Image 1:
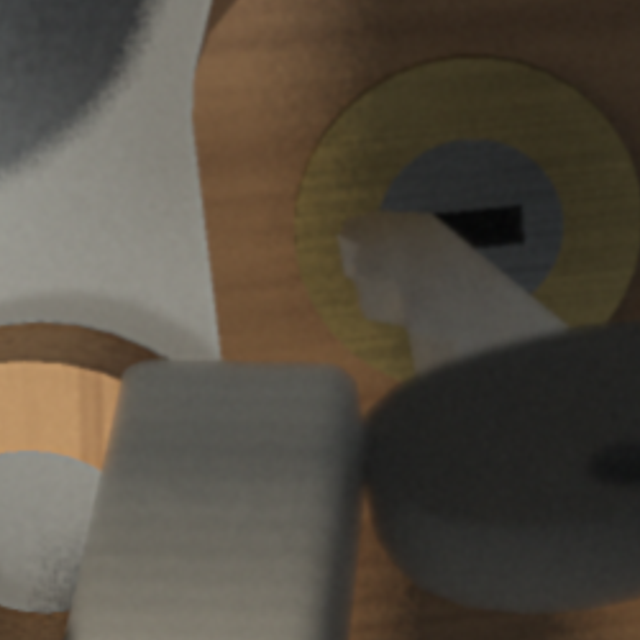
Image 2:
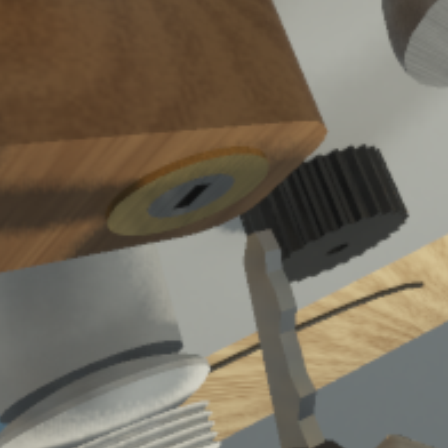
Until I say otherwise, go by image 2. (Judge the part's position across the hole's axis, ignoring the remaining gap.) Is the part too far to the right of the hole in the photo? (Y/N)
Y

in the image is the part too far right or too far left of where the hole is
too far right

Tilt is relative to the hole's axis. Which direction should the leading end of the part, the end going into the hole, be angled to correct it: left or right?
left

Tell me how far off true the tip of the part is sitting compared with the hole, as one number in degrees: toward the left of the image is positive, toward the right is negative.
-7°

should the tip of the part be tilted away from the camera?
yes

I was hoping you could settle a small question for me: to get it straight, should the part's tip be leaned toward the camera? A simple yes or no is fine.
No

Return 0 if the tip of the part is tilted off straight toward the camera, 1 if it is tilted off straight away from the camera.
0

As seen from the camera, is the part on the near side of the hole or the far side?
near

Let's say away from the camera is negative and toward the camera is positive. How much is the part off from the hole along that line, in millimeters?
+4 mm

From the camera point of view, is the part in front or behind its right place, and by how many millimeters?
In front, 4 mm
